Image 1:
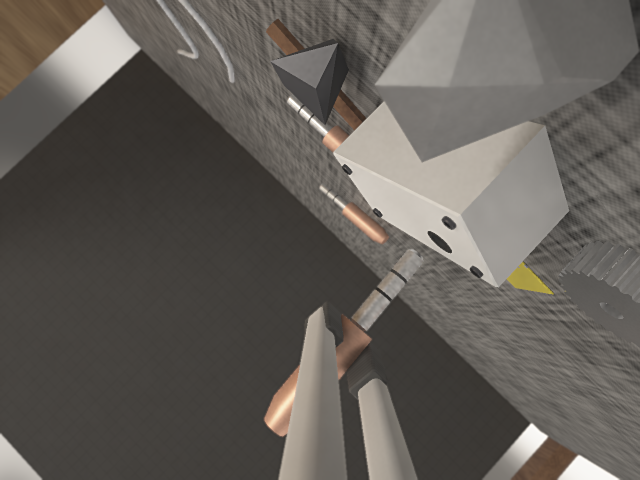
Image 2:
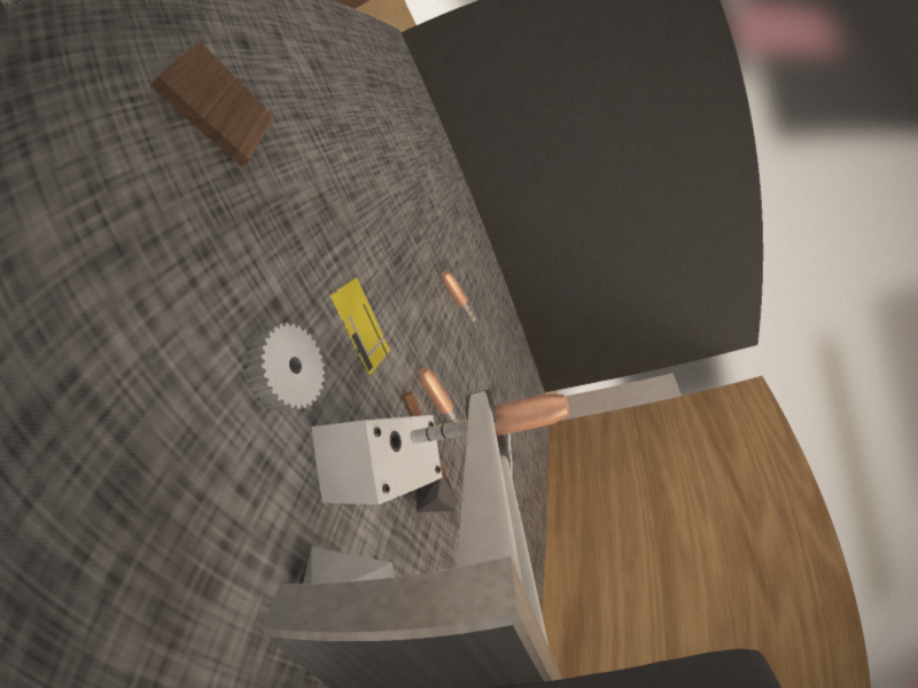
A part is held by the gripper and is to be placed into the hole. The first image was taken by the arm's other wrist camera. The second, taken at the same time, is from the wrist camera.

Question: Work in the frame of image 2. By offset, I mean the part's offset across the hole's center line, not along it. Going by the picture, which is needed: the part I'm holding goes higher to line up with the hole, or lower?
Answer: lower
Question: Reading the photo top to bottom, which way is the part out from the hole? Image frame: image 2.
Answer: Toward the top
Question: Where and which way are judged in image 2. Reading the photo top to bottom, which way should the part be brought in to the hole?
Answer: Toward the bottom
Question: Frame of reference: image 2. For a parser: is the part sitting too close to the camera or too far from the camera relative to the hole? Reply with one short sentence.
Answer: It is too far from the camera.
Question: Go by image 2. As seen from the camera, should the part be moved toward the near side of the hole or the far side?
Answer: near
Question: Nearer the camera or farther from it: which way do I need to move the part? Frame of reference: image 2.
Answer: Nearer the camera.
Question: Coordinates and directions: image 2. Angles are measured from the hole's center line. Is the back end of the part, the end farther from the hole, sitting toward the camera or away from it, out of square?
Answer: Toward the camera
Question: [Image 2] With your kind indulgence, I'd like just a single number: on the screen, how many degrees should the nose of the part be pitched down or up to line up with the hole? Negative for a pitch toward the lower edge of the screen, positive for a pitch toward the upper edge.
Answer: +3°
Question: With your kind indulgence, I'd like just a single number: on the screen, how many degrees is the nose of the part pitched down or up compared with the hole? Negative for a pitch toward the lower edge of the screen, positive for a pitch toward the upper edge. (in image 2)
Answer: -3°
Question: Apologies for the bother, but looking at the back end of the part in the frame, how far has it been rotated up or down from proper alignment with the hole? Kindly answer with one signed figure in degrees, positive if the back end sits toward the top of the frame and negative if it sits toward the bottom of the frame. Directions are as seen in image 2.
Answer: +3°
